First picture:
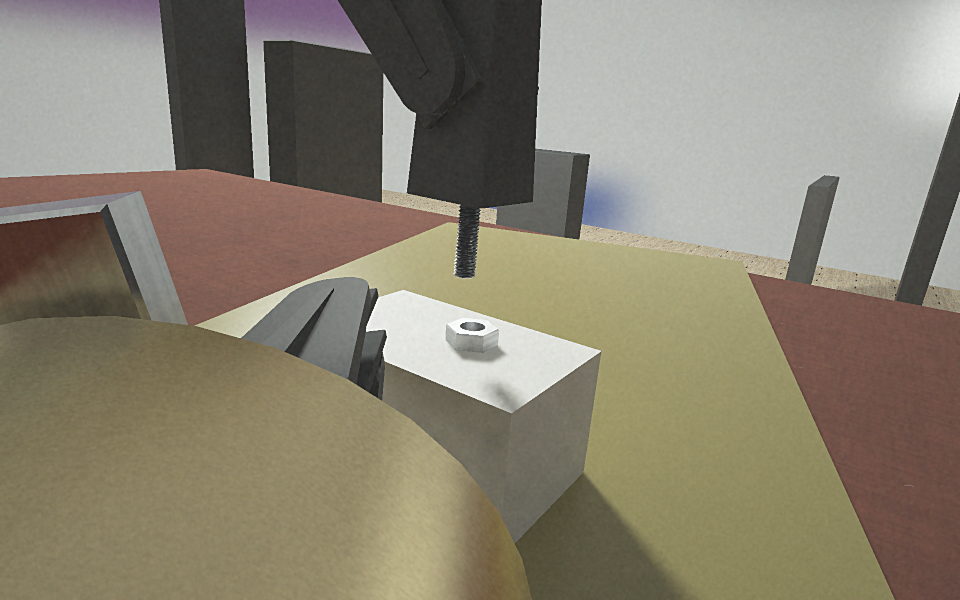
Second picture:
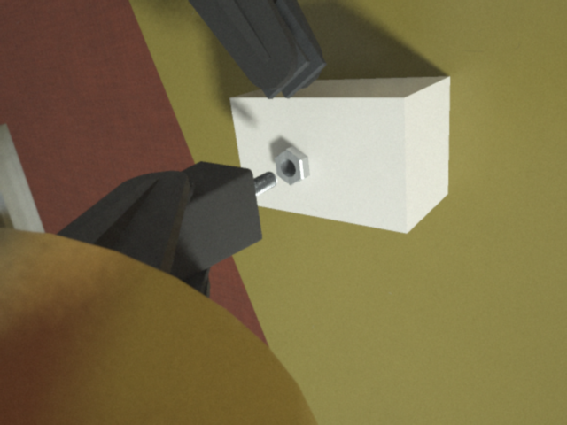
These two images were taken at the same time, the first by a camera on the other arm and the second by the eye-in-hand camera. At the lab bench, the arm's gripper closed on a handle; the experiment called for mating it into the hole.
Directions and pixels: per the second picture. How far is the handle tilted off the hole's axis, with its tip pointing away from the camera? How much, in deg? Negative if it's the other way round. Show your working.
Tip at (271, 178)
30 mm back along its center line: (210, 210)
If it were straight, that would be at (211, 209)
The difference has a component of 1.1 px further from the camera
At about 1.94 px/mm, that's 1.1 / 1.94 = 0.6 mm
Its rear end leans asin(0.6 / 30) = 1° that way, so its tip points nearer to the camera
Final answer: -1
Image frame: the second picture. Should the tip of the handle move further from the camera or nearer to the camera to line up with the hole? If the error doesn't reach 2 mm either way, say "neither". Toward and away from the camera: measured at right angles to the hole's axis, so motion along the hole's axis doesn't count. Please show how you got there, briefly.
The second picture: tip at (271, 178), hole at (288, 168)
The first picture: tip at (464, 275), hole at (472, 326)
Let g be the gap along the axis, d the offset away from the second picture's camera, and s the offset downward in the second picture
s ≈ 0.7 mm
In the second picture it looks 7.0 mm out along the axis: 0.67 g + 0.74 d = 7.0
In the first picture it looks 13.6 mm out along the axis: 0.93 g - 0.06 d + 0.35 s = 13.6
Solving: g = 14.1 mm, d = -3.3 mm
Final answer: Further
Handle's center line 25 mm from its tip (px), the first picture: (472, 183)
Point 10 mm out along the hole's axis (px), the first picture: (475, 292)
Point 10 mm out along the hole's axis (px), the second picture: (271, 176)
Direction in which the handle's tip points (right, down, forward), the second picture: [0.62, -0.38, 0.69]
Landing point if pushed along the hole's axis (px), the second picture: (294, 166)
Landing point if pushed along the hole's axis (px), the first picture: (461, 324)
